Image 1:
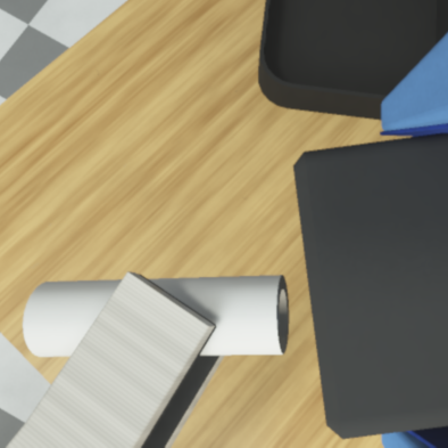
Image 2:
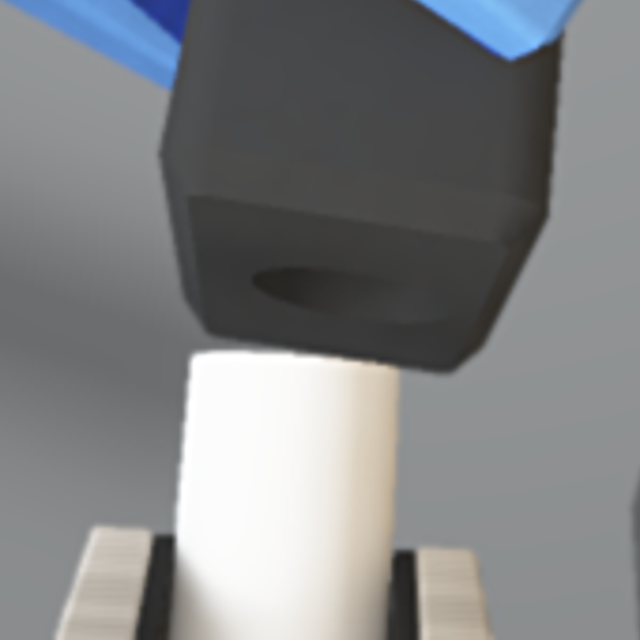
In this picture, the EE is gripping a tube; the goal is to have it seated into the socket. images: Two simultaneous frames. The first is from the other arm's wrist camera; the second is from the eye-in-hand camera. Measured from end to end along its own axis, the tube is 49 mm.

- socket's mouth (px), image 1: [310, 296]
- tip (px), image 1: [283, 313]
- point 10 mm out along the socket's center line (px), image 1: [261, 303]
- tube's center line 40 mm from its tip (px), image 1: [86, 317]
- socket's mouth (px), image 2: [351, 296]
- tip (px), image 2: [296, 364]
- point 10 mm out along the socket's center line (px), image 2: [330, 445]
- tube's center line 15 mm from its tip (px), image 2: [279, 610]
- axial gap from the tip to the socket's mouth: 5.6 mm
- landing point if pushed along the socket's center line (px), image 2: [309, 281]
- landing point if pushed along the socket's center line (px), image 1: [312, 310]
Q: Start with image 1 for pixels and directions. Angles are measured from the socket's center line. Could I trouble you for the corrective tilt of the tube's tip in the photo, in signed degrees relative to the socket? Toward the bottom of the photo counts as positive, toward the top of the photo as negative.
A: -6°
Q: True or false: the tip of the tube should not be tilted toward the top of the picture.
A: False
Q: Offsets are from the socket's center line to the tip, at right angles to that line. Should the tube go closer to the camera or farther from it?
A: Farther
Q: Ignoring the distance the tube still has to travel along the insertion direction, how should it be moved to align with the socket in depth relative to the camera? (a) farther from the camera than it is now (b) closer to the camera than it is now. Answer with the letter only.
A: a
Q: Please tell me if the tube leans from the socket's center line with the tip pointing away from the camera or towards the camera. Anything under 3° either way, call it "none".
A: towards
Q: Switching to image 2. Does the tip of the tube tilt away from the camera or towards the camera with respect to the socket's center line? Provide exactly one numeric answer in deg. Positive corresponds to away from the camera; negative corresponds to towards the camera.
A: -6
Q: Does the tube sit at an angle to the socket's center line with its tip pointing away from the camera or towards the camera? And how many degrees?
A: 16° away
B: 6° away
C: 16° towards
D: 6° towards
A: D
